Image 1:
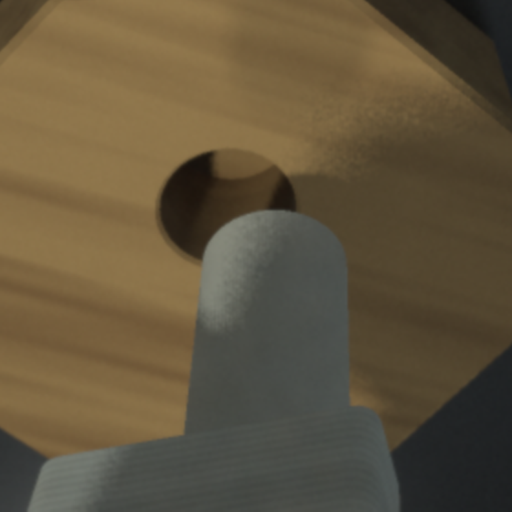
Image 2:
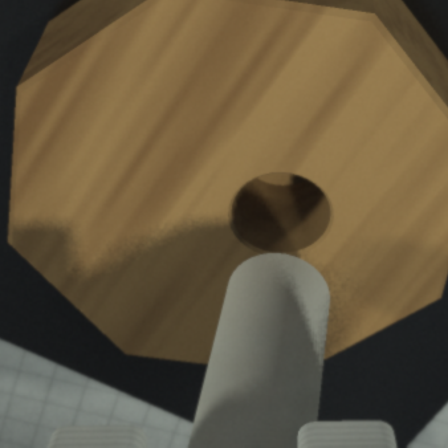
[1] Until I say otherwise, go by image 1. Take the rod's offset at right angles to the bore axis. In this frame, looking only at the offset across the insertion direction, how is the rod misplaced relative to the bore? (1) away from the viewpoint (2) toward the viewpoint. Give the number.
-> 2
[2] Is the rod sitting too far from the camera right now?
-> No
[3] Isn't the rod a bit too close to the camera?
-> Yes
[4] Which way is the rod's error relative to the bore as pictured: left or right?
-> Right
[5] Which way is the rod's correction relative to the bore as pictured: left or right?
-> Left
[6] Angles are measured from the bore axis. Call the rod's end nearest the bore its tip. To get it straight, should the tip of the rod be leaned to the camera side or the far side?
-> Lean it 6.0° to the far side.
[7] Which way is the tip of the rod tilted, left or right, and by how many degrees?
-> Right, 1.9 degrees
